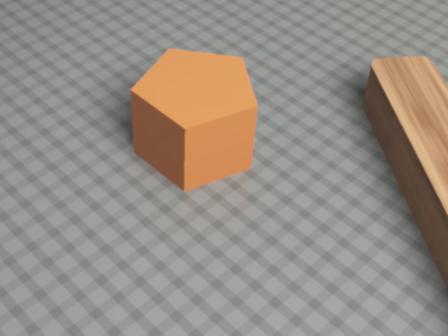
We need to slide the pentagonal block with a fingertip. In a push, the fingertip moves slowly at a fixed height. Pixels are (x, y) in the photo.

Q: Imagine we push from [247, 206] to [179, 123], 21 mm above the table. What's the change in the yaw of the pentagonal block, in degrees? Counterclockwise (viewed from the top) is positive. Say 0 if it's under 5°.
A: -29

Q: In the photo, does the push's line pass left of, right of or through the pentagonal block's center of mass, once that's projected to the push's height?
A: Left of it

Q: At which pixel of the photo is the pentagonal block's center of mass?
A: [196, 116]
